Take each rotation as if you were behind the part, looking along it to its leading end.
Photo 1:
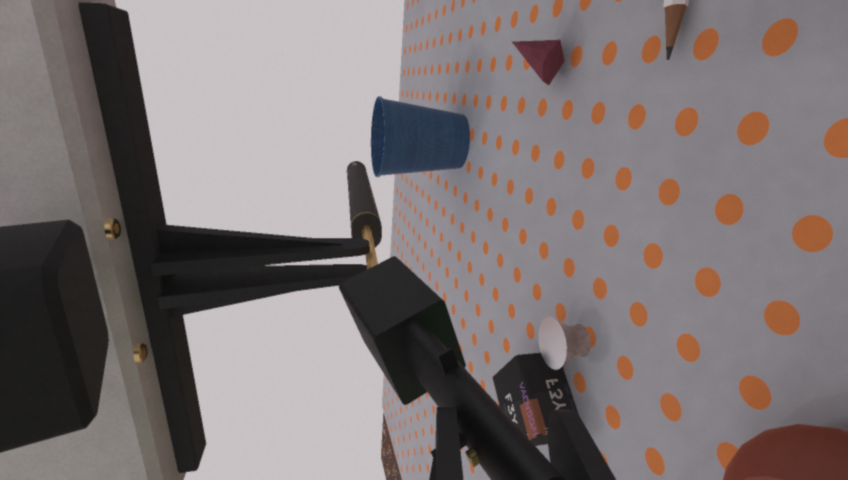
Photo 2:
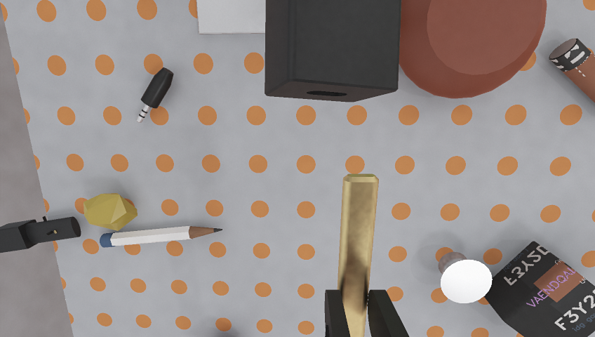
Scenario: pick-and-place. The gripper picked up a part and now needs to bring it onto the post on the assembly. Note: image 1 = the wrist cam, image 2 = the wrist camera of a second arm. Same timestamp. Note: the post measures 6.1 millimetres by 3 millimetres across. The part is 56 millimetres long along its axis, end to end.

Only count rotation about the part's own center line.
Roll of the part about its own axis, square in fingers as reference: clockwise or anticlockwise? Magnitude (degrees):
anticlockwise, 19°
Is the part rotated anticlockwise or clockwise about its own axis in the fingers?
anticlockwise
